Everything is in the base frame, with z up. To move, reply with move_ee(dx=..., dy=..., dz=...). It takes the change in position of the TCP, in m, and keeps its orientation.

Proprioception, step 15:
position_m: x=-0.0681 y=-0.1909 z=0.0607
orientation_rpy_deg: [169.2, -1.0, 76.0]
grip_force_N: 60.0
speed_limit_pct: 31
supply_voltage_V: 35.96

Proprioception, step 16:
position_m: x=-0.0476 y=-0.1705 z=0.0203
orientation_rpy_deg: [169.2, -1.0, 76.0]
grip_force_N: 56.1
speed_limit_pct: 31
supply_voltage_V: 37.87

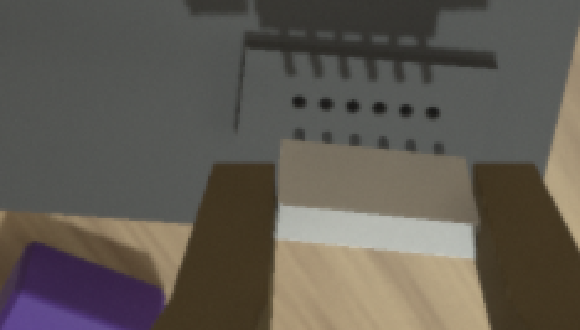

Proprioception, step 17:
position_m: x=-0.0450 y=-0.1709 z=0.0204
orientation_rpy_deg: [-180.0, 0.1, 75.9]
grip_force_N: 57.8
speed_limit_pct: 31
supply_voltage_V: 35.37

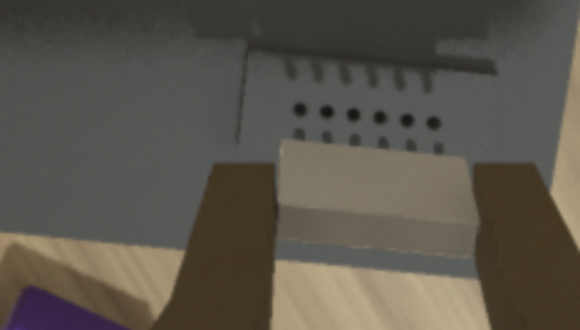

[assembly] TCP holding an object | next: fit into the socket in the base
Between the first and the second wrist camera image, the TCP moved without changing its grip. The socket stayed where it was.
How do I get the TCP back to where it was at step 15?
move_ee(dx=-0.0231, dy=-0.0200, dz=0.0403)
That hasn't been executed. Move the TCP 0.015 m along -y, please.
move_ee(dx=0.0000, dy=-0.0150, dz=0.0000)
